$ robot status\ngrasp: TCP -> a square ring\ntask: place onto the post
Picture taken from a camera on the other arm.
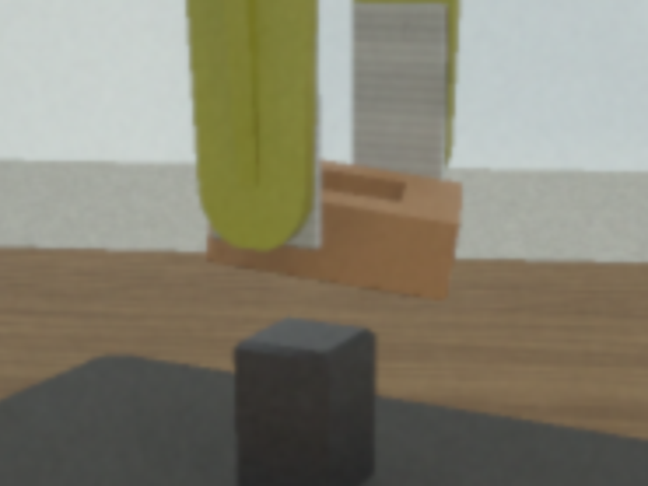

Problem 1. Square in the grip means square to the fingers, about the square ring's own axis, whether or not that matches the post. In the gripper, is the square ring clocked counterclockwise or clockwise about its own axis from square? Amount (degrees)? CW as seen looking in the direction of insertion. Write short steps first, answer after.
Across its leading end, its midline runs from (225, 236) to (449, 273)
Square in the fingers, that would run from (239, 229) to (440, 282)
So it's rolled about 21° counterclockwise
Answer: Counterclockwise, 21°
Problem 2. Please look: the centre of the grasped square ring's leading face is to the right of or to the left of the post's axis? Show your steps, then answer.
Leading end at (337, 254), post at (305, 333)
Gap along the axis ≈ 12.4 mm
Pushed straight on, it lands at (337, 336)
Its miss has a component of 31.2 px right
Scale that way ≈ 6.76 px/mm
Offset = 31.2 / 6.76 = 4.6 mm
Answer: Right
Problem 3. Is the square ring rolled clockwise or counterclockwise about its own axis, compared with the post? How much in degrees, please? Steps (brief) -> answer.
Across its leading end, its midline runs from (225, 236) to (449, 273)
Matched to the post, that would run from (240, 229) to (440, 282)
So it's rolled about 21° counterclockwise
Answer: Counterclockwise, 21°
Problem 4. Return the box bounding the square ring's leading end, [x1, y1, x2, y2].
[202, 214, 451, 302]
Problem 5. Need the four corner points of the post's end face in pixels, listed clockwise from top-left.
(243, 339), (288, 317), (366, 327), (325, 352)
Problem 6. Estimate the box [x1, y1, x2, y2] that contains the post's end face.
[243, 317, 366, 352]
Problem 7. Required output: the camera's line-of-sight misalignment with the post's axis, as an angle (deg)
73°
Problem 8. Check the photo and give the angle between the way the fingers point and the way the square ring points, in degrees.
8°
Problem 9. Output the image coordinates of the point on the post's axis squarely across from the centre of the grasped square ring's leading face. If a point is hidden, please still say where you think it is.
(305, 252)
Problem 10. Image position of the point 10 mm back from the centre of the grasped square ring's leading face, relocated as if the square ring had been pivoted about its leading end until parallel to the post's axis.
(336, 186)
